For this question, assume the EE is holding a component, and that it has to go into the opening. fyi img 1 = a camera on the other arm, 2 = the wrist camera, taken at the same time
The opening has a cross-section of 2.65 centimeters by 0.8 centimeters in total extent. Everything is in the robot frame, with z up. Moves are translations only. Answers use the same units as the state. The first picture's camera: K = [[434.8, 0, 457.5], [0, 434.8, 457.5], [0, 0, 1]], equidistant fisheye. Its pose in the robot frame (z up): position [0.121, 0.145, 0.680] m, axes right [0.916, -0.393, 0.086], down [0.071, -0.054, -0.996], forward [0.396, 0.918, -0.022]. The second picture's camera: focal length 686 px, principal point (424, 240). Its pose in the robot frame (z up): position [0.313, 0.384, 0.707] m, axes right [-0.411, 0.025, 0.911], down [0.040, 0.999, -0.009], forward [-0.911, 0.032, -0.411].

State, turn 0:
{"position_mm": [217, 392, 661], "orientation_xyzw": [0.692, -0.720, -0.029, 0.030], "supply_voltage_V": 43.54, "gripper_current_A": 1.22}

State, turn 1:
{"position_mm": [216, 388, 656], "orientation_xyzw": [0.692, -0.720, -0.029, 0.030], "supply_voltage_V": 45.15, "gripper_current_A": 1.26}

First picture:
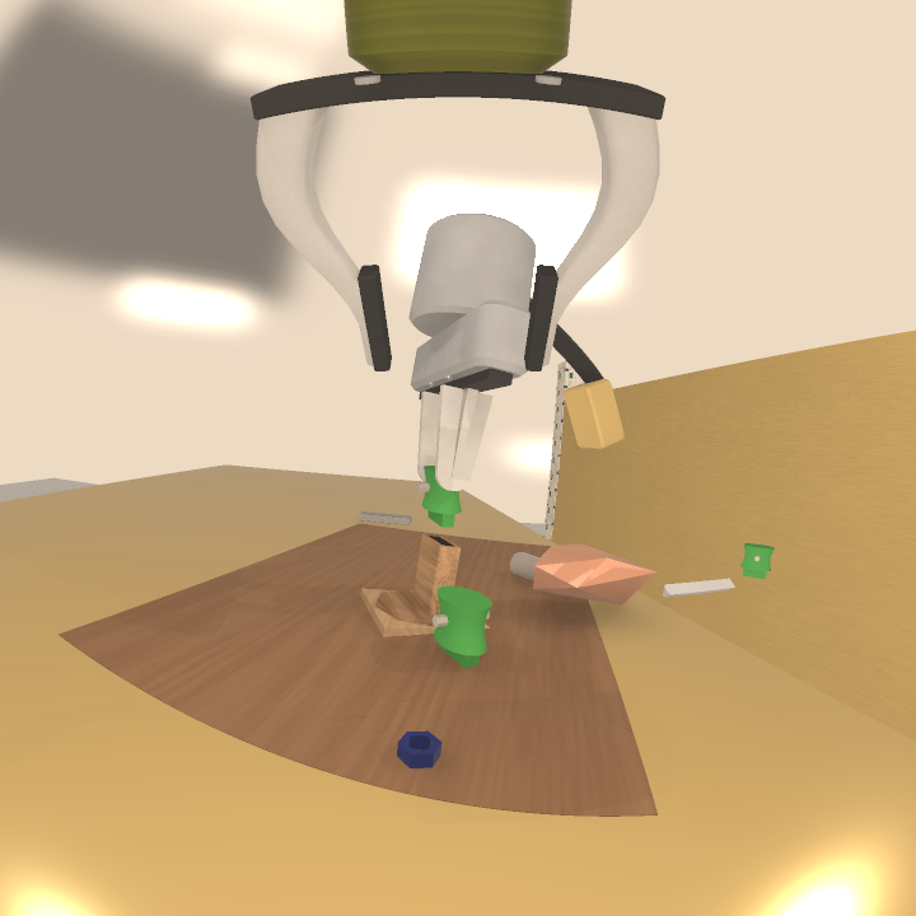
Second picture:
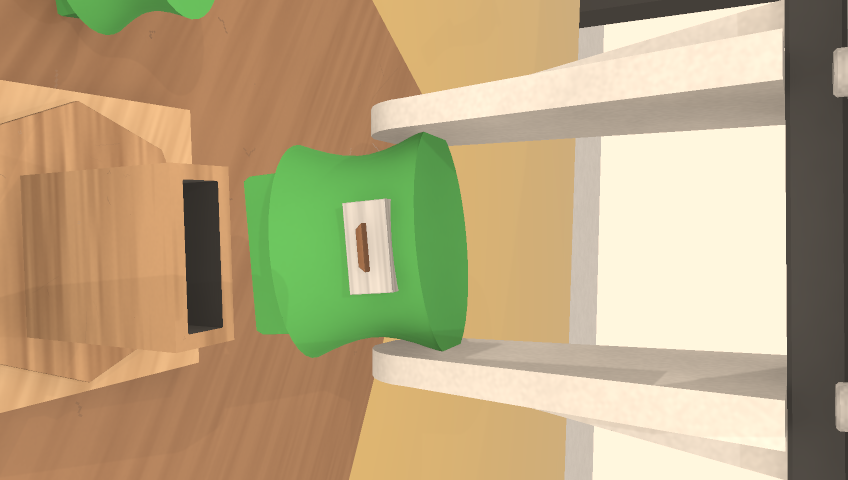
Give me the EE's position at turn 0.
[217, 392, 661]

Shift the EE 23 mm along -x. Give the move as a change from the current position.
[-23, 0, 0]
